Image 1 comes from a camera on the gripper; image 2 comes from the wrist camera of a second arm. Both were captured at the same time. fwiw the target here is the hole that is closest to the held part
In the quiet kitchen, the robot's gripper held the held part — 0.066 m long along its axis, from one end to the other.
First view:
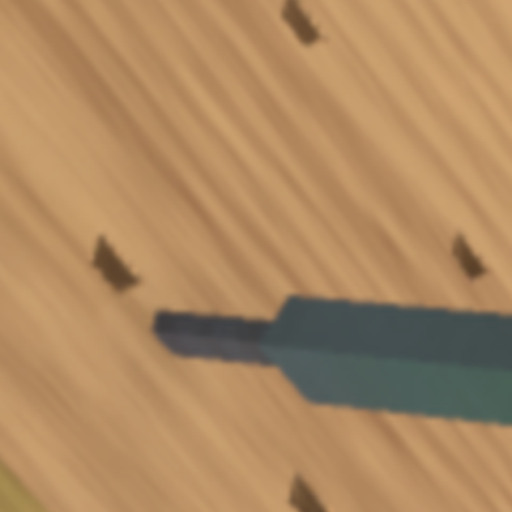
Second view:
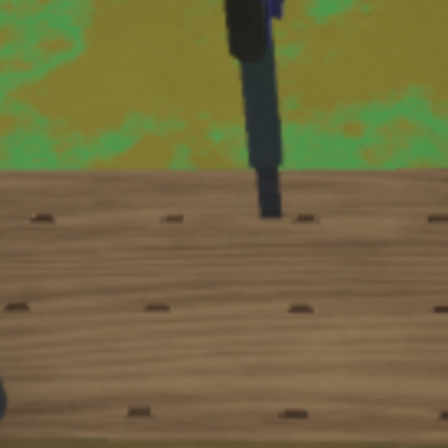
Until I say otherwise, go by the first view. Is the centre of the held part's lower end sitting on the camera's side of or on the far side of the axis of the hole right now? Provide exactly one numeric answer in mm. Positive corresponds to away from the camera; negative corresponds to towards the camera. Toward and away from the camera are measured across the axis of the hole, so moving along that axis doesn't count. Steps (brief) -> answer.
The first view: tip at (166, 335), hole at (114, 268)
The second view: tip at (271, 216), hole at (305, 218)
Let g be the gap along the axis, d the offset away from the first view's camera, and s the offset downward in the first view
s ≈ 4.8 mm
In the first view it looks 4.3 mm out along the axis: 0.62 g + 0.79 d - 0.02 s = 4.3
In the second view it looks 0.7 mm out along the axis: 0.77 g - 0.37 d + 0.52 s = 0.7
Solving: g = 0.2 mm, d = 5.4 mm
Answer: 5.4
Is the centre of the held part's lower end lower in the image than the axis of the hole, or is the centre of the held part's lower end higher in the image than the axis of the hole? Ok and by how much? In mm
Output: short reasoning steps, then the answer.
Tip at (166, 335), hole at (114, 268)
Gap along the axis ≈ 0.2 mm
Pushed straight in, it lands at (165, 335)
Its miss has a component of 63.6 px down in the image
Scale that way ≈ 13.18 px/mm
Offset = 63.6 / 13.18 = 4.8 mm
Answer: lower, 4.8 mm
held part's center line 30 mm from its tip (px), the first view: (456, 365)
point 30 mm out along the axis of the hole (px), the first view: (397, 284)
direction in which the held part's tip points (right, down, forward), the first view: [-0.71, 0.00, 0.70]
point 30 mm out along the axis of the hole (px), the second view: (301, 95)
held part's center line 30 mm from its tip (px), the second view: (260, 94)
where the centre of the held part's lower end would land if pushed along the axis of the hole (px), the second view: (271, 217)
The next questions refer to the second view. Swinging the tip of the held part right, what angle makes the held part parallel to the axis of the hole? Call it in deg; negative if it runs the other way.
-1
